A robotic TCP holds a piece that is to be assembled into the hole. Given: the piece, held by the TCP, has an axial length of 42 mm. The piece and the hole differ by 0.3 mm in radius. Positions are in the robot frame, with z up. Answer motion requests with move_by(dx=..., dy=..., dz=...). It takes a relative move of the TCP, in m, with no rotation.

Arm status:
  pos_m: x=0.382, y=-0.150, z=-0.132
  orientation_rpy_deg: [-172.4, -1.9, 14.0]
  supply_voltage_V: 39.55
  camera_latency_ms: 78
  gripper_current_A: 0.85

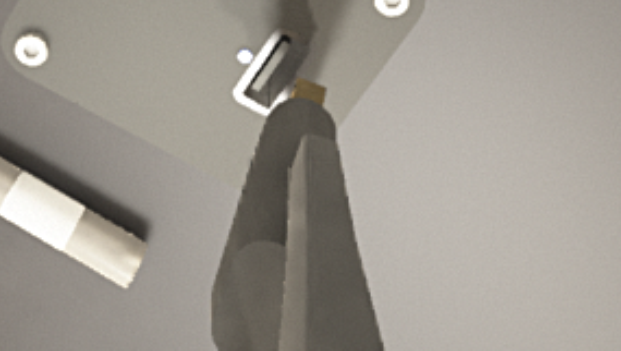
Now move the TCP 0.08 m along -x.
move_by(dx=-0.080, dy=0.000, dz=0.000)
